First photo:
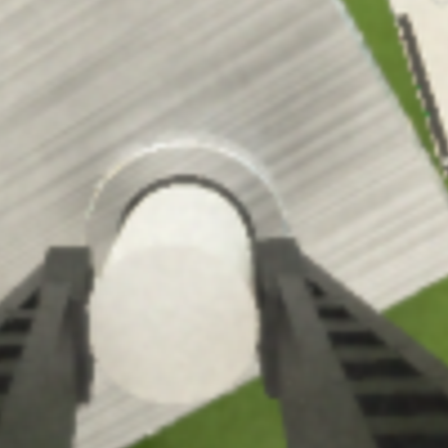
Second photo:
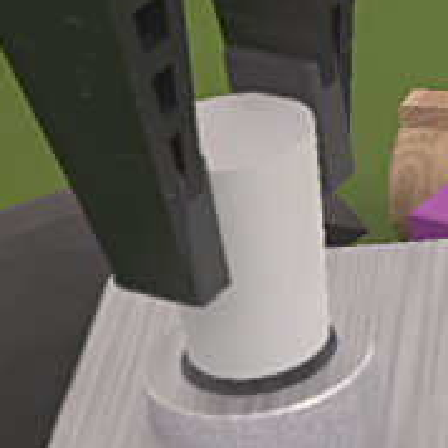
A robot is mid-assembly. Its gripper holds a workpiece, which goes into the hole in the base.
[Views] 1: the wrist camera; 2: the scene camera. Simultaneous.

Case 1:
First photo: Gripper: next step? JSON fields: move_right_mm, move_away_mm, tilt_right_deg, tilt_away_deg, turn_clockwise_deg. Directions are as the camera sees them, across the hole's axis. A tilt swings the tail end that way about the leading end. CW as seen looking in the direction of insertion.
{"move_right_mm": 0.0, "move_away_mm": 0.1, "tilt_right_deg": 0, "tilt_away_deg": 0, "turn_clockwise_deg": 0}
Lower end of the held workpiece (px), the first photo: (185, 246)
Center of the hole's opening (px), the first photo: (185, 242)
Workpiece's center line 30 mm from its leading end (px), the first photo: (172, 321)
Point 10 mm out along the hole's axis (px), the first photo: (182, 264)
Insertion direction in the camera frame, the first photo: [0.06, -0.37, 0.93]
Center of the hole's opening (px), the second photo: (259, 351)
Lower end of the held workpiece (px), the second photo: (258, 339)
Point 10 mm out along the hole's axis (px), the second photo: (250, 287)
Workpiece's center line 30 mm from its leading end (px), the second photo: (230, 142)
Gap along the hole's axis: 2.0 mm
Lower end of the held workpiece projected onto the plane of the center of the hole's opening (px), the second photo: (260, 351)
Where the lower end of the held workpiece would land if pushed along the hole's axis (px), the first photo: (185, 241)
